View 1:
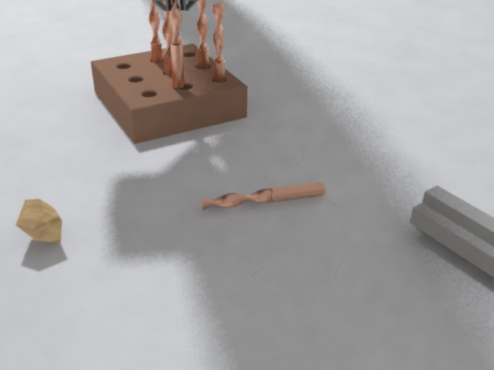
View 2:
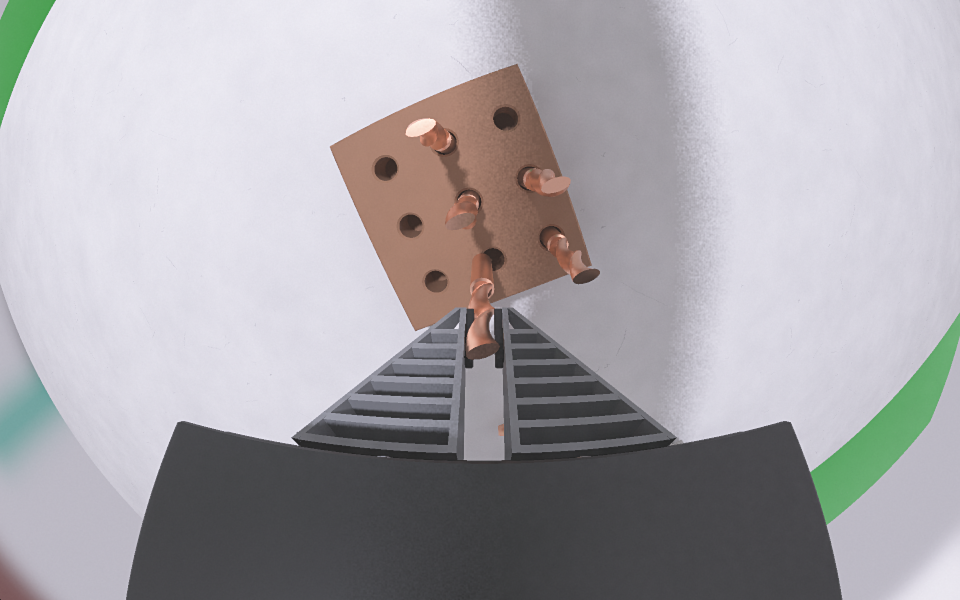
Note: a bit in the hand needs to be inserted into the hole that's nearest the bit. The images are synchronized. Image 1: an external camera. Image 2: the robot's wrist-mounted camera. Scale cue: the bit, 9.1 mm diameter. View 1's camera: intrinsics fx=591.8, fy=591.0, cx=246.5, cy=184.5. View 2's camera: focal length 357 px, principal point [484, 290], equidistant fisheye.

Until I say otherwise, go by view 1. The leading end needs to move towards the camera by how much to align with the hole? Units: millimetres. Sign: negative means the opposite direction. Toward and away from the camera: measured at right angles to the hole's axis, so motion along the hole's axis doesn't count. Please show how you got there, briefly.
View 1: leading end at [178, 86], hole at [185, 86]
View 2: leading end at [481, 262], hole at [492, 260]
Let g be the gap along the axis, d the offset away from view 1's camera, and s the offset to the right in view 1
s ≈ -5.1 mm
In view 1 it looks -0.2 mm out along the axis: 0.91 g + 0.42 d = -0.2
In view 2 it looks 0.5 mm out along the axis: 0.25 g - 0.96 d + 0.1 s = 0.5
Solving: g = 0.2 mm, d = -1.0 mm
Final answer: -1.0
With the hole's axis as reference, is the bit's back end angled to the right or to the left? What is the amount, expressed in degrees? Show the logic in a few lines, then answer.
Leading end at [178, 86]
50 mm back along its center line: [175, 23]
If it were straight, that would be at [175, 22]
The difference has a component of 0.7 px to the right
At about 1.4 px/mm, that's 0.7 / 1.4 = 0.5 mm
Its back end leans asin(0.5 / 50) = 1° that way, so its leading end points to the left
Final answer: 1 degree right
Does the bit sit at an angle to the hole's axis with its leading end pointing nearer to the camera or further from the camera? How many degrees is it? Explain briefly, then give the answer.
If it were straight, the bit would be seen about 65° from end-on
It's seen about 64° from end-on
Its back end leans 65 - 64 = 1° nearer to the camera, so its leading end points further from the camera
Final answer: 1 degree further
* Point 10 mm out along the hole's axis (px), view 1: [184, 74]
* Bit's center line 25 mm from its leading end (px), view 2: [481, 280]
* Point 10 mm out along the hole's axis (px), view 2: [493, 266]
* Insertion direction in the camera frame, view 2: [0.00, -0.33, 0.94]
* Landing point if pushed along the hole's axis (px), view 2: [481, 262]
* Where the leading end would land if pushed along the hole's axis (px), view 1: [178, 86]
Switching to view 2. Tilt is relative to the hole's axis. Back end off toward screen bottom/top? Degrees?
Toward screen bottom, 2°
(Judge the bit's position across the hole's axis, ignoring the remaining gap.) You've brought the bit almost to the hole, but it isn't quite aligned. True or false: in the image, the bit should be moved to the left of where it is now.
False
